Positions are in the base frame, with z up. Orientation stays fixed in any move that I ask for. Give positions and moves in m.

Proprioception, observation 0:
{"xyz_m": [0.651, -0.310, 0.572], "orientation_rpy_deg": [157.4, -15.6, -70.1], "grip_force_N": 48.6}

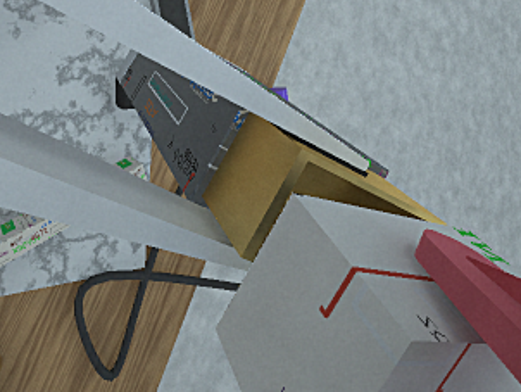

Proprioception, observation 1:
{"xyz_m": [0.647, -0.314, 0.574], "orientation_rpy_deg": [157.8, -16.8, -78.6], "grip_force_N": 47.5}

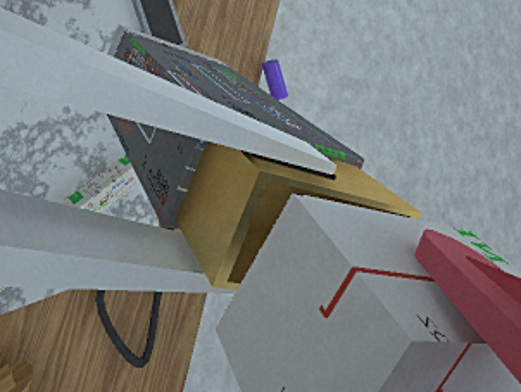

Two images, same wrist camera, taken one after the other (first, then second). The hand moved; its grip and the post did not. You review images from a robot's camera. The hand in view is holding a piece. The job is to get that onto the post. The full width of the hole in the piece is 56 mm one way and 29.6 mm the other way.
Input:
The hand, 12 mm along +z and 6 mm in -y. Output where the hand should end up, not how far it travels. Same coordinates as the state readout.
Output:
[0.647, -0.320, 0.586]
